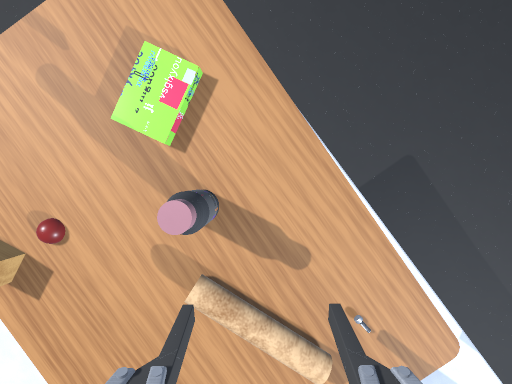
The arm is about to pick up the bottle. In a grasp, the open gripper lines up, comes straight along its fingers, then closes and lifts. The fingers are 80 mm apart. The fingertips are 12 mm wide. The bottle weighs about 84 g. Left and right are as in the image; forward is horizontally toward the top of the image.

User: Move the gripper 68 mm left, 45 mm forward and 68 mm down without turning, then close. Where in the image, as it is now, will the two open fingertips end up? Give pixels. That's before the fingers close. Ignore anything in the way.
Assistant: [132, 221] and [227, 220]

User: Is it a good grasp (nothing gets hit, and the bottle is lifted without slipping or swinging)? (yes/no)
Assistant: yes

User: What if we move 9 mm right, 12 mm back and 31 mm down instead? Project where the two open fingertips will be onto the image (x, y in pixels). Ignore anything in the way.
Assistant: [217, 308] and [329, 308]

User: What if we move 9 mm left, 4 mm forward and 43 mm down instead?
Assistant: [196, 280] and [302, 279]
